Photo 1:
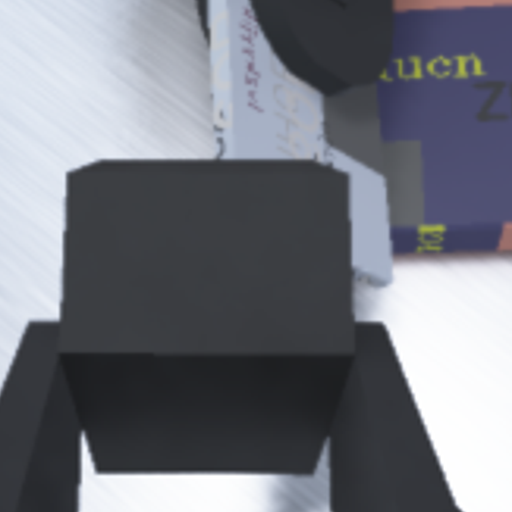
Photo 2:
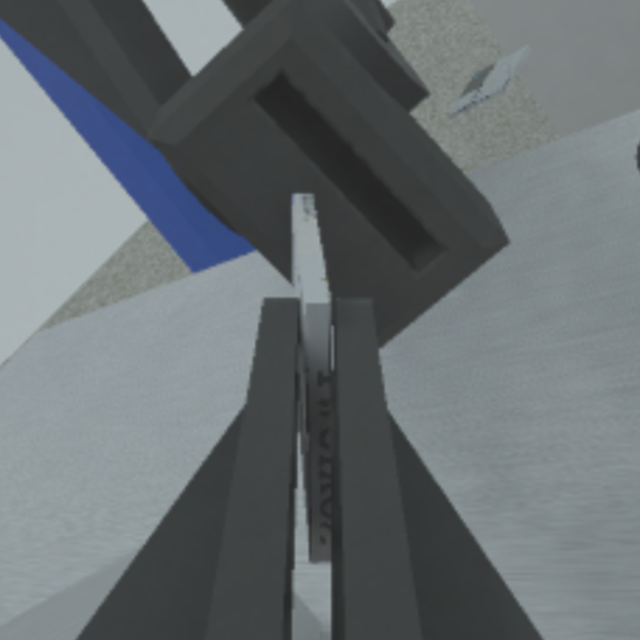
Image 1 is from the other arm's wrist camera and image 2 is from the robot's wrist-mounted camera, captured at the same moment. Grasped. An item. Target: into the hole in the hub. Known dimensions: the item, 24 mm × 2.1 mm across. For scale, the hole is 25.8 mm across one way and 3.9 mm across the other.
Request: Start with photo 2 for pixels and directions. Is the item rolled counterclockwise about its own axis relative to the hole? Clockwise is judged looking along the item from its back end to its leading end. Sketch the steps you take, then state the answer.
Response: Across its leading end, its midline runs from (294, 302) to (314, 301)
Matched to the hole, that would run from (297, 308) to (311, 295)
So it's rolled about 41° clockwise
Answer: No
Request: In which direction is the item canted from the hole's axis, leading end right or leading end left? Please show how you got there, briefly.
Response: Leading end at (304, 301)
30 mm back along its center line: (318, 427)
If it were straight, that would be at (307, 437)
The difference has a component of 12.0 px right
At about 12.01 px/mm, that's 12.0 / 12.01 = 1.0 mm
Its back end leans asin(1.0 / 30) = 2° that way, so its leading end points left
Answer: Left
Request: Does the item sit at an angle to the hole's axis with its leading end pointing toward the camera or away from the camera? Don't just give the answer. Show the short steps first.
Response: Leading end at (304, 301)
30 mm back along its center line: (318, 427)
If it were straight, that would be at (307, 437)
The difference has a component of 8.4 px toward the camera
At about 10.61 px/mm, that's 8.4 / 10.61 = 0.8 mm
Its back end leans asin(0.8 / 30) = 2° that way, so its leading end points away from the camera
Answer: Away
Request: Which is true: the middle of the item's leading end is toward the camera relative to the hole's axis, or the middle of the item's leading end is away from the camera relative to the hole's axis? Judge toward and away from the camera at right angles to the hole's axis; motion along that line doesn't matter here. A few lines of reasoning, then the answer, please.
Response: Photo 2: leading end at (304, 301), hole at (351, 177)
Photo 1: leading end at (311, 253), hole at (172, 239)
Let g be the gap along the axis, d the offset away from photo 2's camera, and s the offset to the right in photo 2
s ≈ -6.1 mm
In photo 2 it looks 12.1 mm out along the axis: 0.28 g + 0.96 d + 0.08 s = 12.1
In photo 1 it looks -1.0 mm out along the axis: 0.91 g - 0.32 d - 0.26 s = -1.0
Solving: g = 1.6 mm, d = 12.6 mm
Answer: Away
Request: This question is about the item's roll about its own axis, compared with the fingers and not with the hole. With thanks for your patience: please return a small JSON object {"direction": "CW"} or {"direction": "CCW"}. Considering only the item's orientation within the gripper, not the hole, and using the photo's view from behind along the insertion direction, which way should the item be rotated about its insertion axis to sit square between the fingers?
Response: {"direction": "CW"}
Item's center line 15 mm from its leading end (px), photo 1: (302, 109)
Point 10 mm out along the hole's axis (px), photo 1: (174, 137)
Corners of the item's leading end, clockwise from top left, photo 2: (291, 193), (311, 192), (316, 403), (297, 403)
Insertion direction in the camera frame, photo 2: [0.00, -0.39, 0.92]
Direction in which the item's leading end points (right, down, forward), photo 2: [-0.03, -0.36, 0.93]
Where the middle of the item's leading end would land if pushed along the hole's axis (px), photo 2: (304, 296)
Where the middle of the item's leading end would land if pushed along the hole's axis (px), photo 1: (312, 269)
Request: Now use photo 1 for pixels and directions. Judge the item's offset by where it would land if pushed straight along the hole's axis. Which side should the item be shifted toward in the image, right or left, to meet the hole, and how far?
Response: Left, 12.4 mm
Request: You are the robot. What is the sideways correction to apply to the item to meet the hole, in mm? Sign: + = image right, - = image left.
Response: -12.4 mm
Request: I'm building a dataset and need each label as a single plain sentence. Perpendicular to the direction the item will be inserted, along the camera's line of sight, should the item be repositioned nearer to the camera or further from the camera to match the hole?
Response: It should be repositioned nearer to the camera.
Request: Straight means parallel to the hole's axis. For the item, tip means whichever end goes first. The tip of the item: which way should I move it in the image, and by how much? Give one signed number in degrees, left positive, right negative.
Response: 2°
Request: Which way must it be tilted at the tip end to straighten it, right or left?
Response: left
